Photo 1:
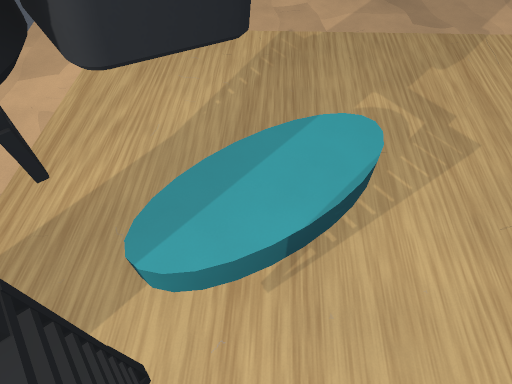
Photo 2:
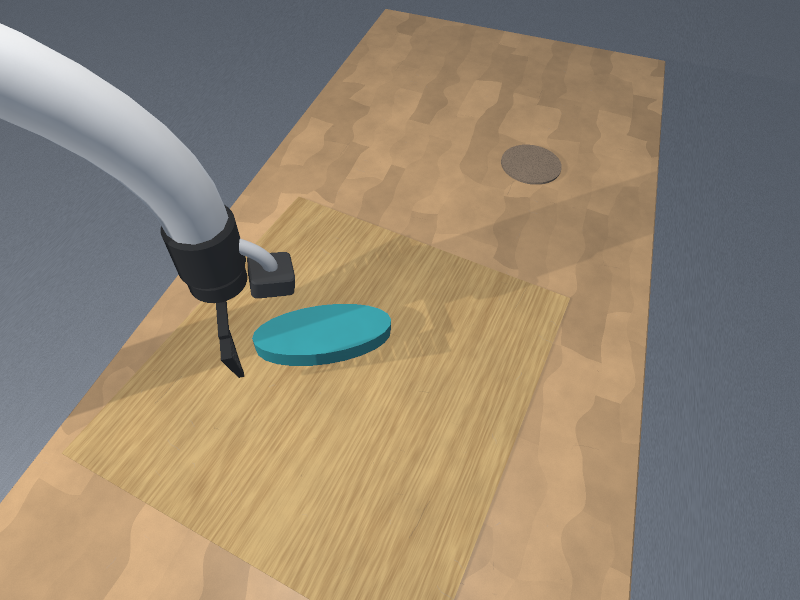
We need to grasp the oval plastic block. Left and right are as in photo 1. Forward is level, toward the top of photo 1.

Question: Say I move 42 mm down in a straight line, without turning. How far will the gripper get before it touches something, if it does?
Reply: About 36 mm
